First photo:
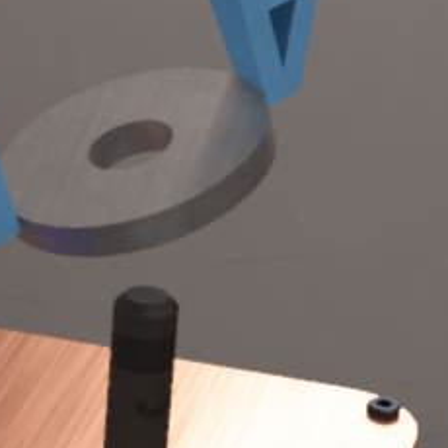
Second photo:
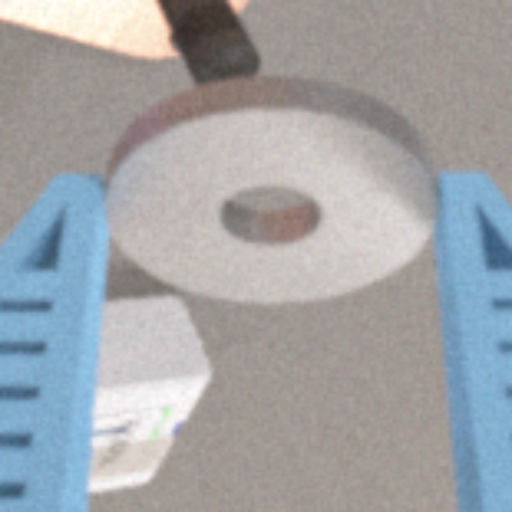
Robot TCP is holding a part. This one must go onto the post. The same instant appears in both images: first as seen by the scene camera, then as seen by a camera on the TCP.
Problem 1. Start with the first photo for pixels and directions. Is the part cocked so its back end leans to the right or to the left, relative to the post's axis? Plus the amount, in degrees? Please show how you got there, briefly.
Leading end at (140,175)
10 mm back along its center line: (116,102)
If it were straight, that would be at (146,94)
The difference has a component of 29.2 px to the left
At about 8.84 px/mm, that's 29.2 / 8.84 = 3.3 mm
Its back end leans asin(3.3 / 10) = 19° that way, so its leading end points to the right
=> Left, 19°

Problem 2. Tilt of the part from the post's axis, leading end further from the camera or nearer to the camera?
Further

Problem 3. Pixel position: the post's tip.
(147,295)

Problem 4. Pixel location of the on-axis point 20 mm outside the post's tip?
(159,135)

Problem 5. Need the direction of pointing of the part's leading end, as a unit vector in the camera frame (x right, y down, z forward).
[0.28, 0.82, 0.50]

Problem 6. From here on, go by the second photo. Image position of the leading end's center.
(270,181)

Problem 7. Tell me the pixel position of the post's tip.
(232,79)

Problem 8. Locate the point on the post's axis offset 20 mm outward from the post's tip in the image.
(304,220)

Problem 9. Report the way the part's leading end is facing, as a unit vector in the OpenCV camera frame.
[0.01, -0.79, 0.62]

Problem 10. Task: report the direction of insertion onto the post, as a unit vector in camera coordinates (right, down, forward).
[-0.36, -0.73, 0.58]

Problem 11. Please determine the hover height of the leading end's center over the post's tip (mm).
14.9 mm

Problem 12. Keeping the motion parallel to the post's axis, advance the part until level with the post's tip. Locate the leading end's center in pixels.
(218,78)

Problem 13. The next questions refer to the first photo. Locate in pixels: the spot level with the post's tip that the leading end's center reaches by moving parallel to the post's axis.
(131,293)

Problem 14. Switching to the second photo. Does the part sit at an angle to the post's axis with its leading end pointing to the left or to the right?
Right

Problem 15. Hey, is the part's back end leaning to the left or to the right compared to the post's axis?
Left
